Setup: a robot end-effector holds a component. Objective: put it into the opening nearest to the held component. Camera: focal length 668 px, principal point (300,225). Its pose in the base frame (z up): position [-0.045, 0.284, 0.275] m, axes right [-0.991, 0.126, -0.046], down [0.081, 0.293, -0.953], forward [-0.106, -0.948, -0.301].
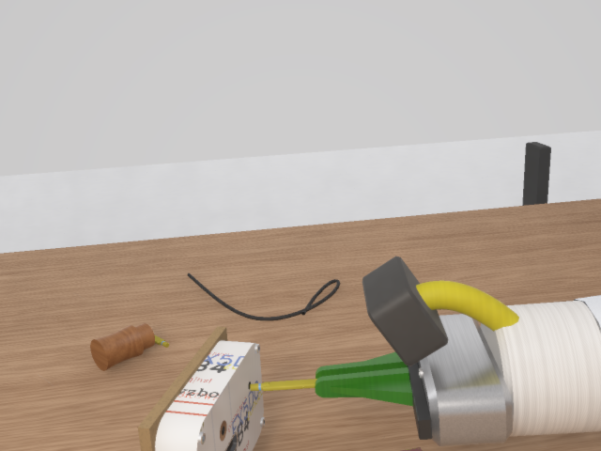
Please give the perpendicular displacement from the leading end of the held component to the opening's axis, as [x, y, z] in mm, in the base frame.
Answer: [0.1, 0.2, 1.3]
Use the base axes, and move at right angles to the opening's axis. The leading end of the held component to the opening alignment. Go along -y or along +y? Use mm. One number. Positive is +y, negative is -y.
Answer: 0
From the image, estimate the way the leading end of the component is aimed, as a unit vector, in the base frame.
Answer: [0.98, -0.18, -0.06]
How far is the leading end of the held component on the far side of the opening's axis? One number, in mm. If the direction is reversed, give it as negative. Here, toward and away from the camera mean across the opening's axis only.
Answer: 1
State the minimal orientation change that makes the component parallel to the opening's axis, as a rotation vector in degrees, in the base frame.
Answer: [-1, -3, -10]
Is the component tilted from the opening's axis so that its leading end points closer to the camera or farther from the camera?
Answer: Closer
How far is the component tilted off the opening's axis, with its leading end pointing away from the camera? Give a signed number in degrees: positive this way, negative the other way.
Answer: -7
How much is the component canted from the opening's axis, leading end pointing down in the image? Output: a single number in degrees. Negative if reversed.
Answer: 8
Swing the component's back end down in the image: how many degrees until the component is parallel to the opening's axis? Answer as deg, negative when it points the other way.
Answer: 8
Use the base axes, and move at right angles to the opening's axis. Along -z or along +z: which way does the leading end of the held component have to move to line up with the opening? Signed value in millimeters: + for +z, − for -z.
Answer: 1
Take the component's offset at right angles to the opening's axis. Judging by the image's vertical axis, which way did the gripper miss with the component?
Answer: Down
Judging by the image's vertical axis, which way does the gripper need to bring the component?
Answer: Up
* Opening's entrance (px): (249,385)
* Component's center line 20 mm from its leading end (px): (288,385)
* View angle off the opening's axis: 73°
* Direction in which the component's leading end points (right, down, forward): [-0.99, 0.08, 0.08]
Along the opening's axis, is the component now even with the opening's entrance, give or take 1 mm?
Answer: Yes
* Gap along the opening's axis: 0 mm
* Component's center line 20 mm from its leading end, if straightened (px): (287,390)
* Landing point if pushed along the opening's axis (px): (249,387)
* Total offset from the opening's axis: 1 mm
